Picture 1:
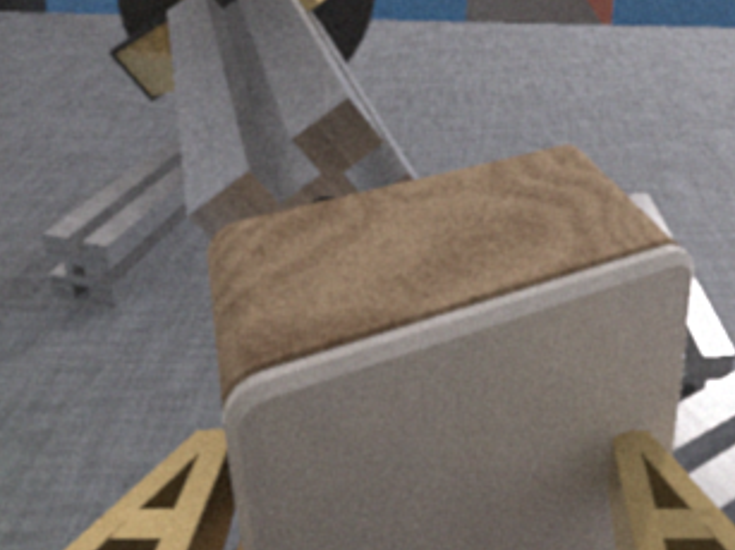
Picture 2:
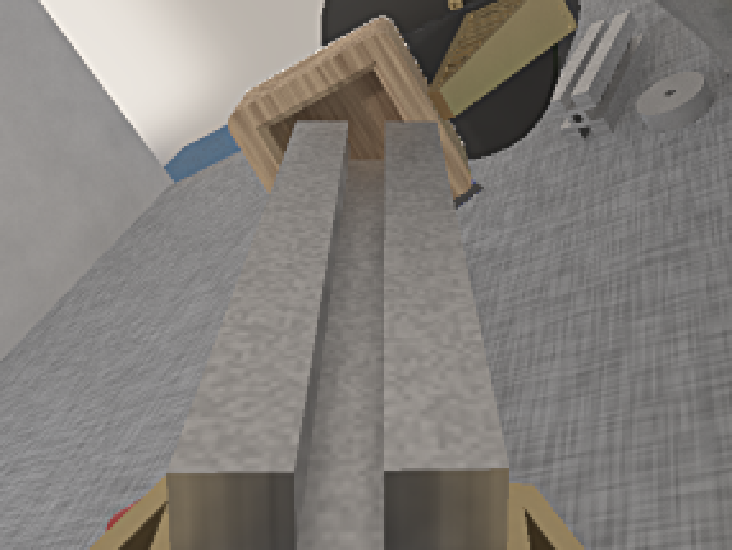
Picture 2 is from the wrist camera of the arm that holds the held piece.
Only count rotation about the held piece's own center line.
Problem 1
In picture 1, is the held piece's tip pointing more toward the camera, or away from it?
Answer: Toward
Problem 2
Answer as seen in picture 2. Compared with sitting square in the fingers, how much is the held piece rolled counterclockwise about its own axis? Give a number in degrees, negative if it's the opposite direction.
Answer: 0
